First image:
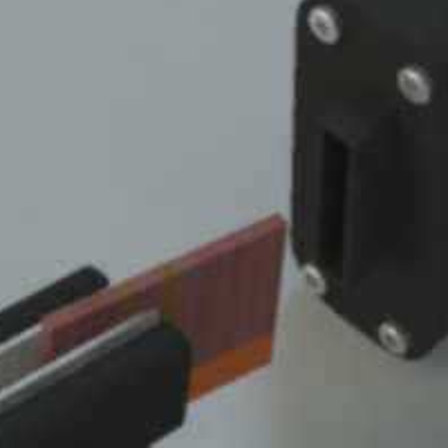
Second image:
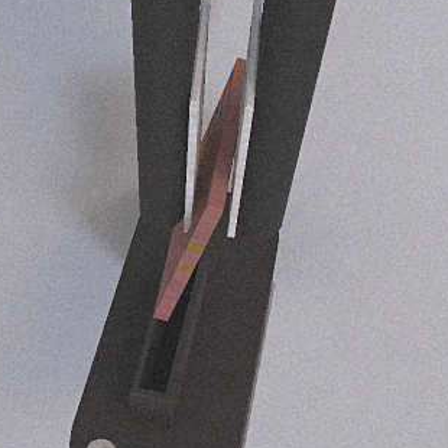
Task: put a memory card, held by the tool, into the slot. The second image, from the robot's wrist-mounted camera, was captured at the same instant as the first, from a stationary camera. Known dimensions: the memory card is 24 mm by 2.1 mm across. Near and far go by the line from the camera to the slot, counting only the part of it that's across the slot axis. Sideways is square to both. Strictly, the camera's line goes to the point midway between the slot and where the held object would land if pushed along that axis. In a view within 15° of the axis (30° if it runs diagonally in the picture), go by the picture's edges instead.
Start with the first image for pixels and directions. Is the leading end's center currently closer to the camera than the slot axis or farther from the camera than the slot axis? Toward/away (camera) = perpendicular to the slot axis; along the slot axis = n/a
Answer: Farther
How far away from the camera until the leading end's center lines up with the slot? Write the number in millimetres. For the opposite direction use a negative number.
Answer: -4.1
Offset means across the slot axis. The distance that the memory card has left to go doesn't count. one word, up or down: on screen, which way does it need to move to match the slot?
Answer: up
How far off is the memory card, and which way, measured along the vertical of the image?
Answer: 2.8 mm toward the bottom
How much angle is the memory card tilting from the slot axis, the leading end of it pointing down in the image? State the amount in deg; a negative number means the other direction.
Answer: 14
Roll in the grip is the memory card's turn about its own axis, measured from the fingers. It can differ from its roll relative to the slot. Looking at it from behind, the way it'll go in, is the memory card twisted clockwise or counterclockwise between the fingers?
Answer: clockwise
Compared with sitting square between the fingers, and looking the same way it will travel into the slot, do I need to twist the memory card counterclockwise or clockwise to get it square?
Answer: counterclockwise
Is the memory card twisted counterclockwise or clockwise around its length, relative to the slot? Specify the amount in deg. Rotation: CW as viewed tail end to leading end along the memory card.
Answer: 2° counterclockwise
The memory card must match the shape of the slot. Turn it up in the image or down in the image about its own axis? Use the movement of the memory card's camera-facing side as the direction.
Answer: Down
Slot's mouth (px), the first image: [332, 207]
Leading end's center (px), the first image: [276, 288]
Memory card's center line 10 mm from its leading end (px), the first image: [206, 321]
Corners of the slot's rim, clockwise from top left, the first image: [323, 128], [349, 146], [341, 282], [317, 263]
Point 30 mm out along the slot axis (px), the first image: [156, 359]
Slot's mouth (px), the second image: [171, 317]
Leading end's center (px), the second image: [175, 248]
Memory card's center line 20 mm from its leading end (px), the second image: [208, 179]
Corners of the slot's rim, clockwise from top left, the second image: [176, 250], [201, 254], [165, 393], [138, 387]
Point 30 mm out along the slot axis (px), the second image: [177, 188]
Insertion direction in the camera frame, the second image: [-0.04, 0.70, 0.71]
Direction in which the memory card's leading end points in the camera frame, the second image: [-0.23, 0.56, 0.80]
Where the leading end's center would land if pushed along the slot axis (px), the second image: [173, 291]
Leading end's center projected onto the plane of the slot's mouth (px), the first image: [336, 236]
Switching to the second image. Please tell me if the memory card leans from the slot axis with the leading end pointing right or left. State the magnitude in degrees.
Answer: 11° left
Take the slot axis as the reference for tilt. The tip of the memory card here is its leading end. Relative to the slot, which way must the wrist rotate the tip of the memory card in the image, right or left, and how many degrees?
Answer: Right, 11 degrees
